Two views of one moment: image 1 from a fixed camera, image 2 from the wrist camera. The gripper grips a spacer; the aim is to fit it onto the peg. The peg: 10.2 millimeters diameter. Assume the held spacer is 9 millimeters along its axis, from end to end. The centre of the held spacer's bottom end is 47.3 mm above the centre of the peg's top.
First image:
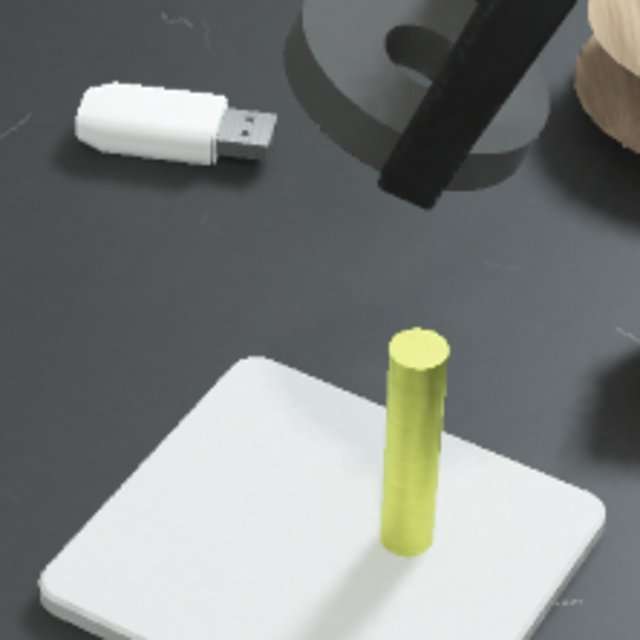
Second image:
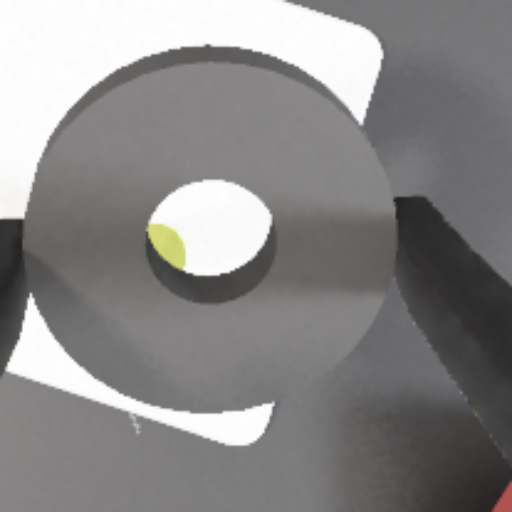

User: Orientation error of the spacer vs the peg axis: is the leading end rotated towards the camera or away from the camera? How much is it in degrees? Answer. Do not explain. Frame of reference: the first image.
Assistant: away, 2°
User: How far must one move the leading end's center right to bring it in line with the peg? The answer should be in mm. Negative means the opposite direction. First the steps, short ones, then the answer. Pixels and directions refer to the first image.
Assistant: Leading end at (406, 96), peg at (419, 348)
Gap along the axis ≈ 47.3 mm
Pushed straight on, it lands at (394, 314)
Its miss has a component of 26.6 px left
Scale that way ≈ 5.69 px/mm
Offset = 26.6 / 5.69 = 4.7 mm
So: 4.7
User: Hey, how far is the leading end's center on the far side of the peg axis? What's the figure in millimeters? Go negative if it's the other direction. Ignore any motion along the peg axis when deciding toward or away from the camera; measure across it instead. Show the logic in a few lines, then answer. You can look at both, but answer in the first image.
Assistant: Leading end at (406, 96), peg at (419, 348)
Gap along the axis ≈ 47.3 mm
Pushed straight on, it lands at (394, 314)
Its miss has a component of 32.5 px away from the camera
Scale that way ≈ 3.79 px/mm
Offset = 32.5 / 3.79 = 8.6 mm
So: 8.6
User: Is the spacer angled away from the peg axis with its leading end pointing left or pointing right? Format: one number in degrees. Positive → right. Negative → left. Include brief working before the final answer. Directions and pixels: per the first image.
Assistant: Leading end at (406, 96)
10 mm back along its center line: (431, 51)
If it were straight, that would be at (409, 45)
The difference has a component of 22.1 px right
At about 6.21 px/mm, that's 22.1 / 6.21 = 3.6 mm
Its back end leans asin(3.6 / 10) = 21° that way, so its leading end points left
So: -21
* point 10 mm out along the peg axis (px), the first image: (421, 305)
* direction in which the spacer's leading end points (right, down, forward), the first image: [-0.39, 0.64, 0.66]
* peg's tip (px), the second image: (153, 256)
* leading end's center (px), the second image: (208, 216)
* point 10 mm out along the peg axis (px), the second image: (151, 258)
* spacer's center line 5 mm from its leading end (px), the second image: (210, 231)
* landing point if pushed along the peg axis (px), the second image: (203, 218)
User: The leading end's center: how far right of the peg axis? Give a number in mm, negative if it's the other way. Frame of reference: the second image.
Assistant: 7.8
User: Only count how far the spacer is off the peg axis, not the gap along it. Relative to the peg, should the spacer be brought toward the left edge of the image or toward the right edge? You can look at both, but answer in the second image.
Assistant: It should be brought toward the left edge.
